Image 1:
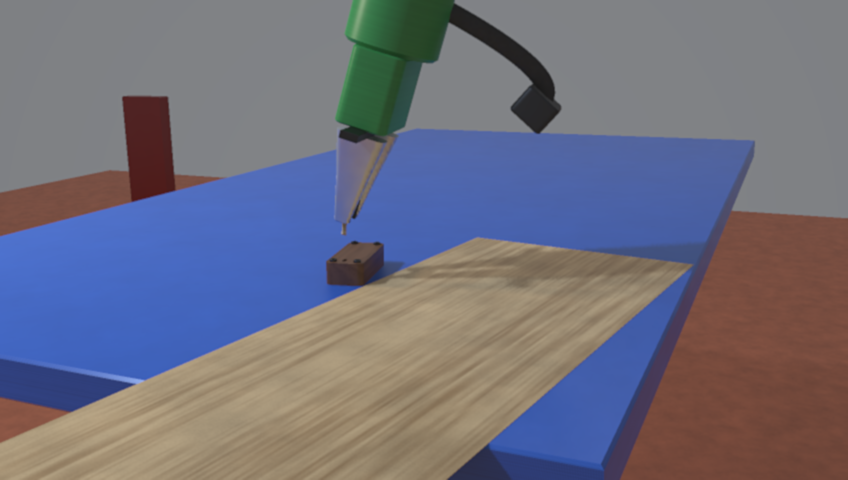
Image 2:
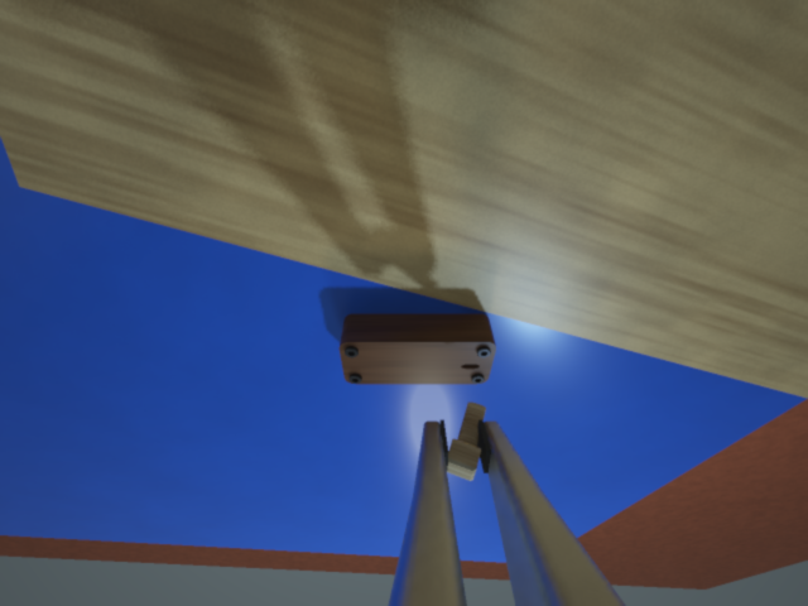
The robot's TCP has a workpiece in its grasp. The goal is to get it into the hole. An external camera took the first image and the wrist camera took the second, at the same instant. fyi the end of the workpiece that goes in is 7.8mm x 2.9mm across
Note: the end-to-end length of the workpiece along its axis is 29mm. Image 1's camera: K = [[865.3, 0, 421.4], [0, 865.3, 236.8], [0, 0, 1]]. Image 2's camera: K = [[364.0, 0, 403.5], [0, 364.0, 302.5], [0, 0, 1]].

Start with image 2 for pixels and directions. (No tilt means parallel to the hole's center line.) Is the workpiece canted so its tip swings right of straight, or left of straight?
Right

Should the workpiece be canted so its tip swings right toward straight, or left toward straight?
Left
